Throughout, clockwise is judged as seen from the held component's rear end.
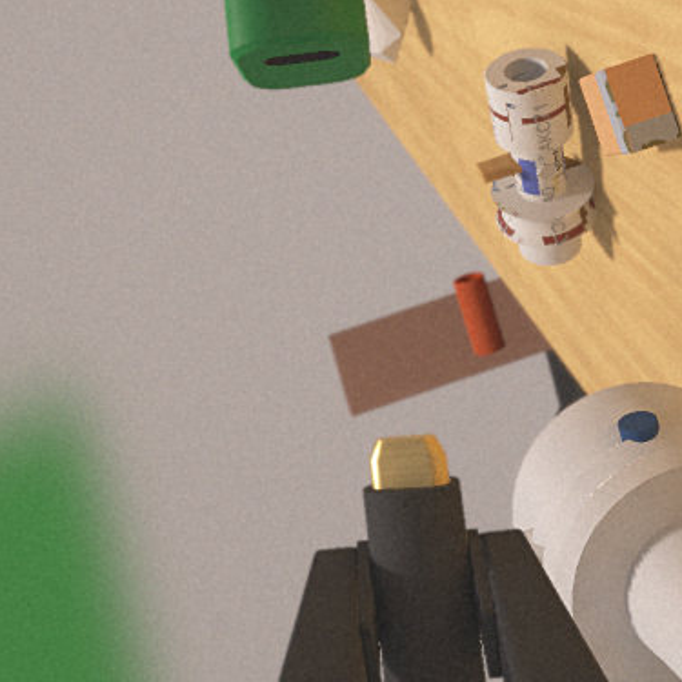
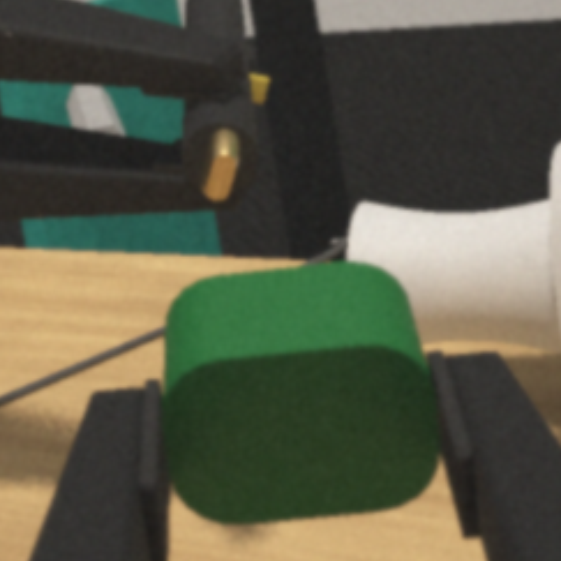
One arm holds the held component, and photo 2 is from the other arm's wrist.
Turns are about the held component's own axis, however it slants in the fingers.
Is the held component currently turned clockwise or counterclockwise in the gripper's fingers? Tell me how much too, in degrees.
counterclockwise, 20 degrees
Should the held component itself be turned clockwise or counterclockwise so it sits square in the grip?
clockwise
